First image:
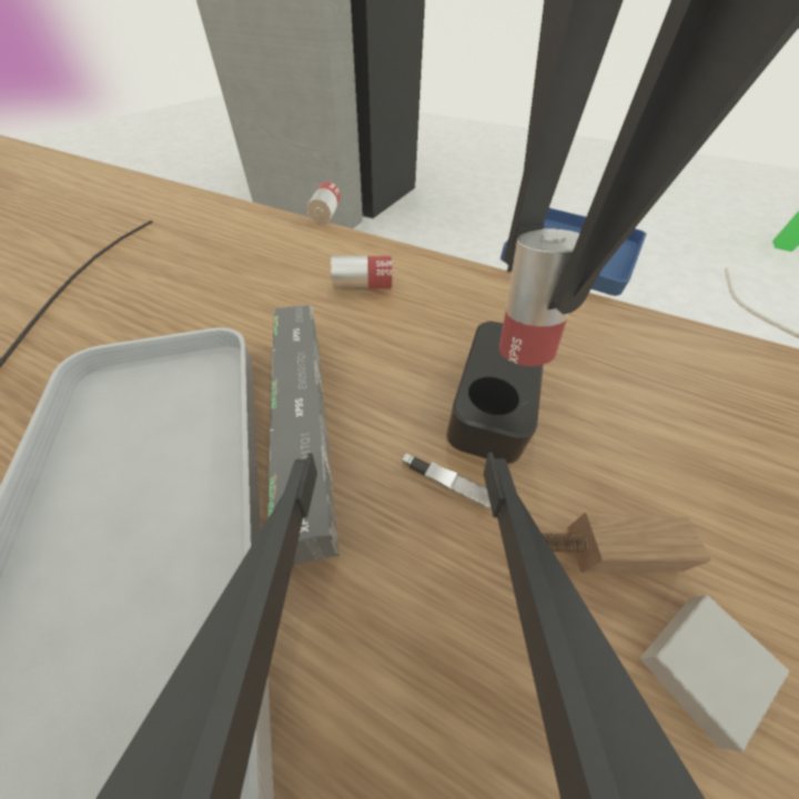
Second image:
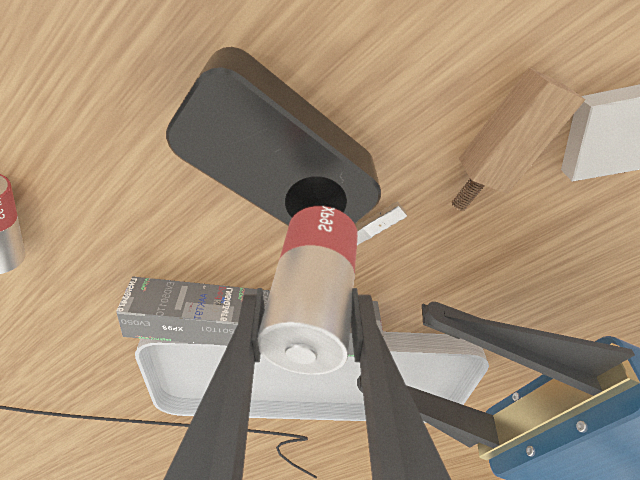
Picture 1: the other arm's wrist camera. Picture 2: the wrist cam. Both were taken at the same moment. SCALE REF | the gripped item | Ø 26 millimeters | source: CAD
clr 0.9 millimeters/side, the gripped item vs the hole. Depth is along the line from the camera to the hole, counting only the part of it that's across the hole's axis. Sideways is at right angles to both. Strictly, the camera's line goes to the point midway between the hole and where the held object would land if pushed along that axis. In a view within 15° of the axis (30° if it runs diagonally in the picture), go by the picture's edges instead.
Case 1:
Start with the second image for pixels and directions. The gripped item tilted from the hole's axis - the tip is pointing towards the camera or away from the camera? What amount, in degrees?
1.3° towards

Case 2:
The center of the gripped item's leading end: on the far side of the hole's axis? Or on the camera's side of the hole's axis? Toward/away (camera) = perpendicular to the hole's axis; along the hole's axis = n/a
Camera's side

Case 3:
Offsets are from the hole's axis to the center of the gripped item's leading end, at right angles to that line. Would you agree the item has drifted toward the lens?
Yes

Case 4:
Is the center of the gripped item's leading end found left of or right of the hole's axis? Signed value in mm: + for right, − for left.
2

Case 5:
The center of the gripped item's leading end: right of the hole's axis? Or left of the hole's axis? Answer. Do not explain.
Right
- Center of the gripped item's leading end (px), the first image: (527, 350)
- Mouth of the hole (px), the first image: (493, 395)
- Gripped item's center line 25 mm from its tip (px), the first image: (538, 301)
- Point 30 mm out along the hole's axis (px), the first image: (508, 353)
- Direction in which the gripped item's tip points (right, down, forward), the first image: [0.05, 0.73, 0.68]
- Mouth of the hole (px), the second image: (315, 202)
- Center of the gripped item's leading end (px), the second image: (322, 233)
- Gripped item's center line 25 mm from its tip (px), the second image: (313, 283)
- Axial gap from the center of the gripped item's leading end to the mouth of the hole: 31 mm
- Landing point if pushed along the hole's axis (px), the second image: (320, 186)
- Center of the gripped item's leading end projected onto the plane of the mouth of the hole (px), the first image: (509, 393)
